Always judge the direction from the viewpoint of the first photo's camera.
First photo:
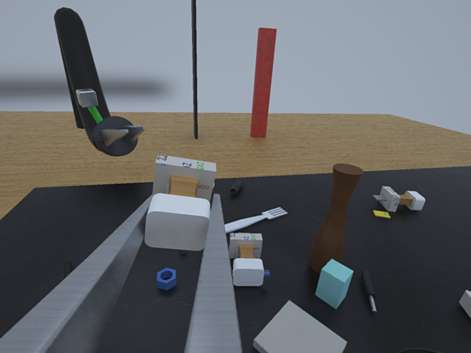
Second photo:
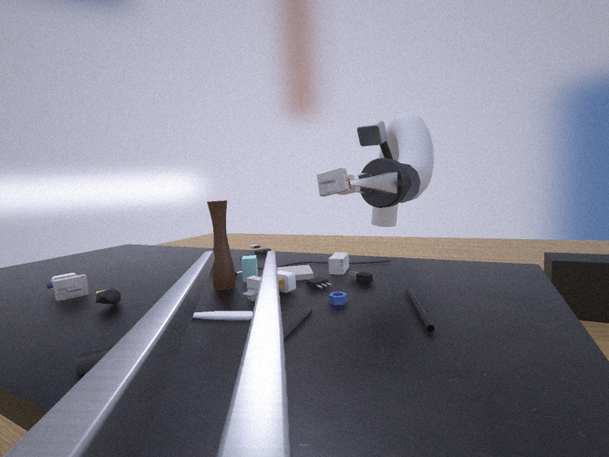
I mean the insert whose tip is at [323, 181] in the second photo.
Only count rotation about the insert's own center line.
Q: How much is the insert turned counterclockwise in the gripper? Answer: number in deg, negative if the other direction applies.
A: -13
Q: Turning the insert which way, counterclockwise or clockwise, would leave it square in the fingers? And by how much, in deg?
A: 13° counterclockwise
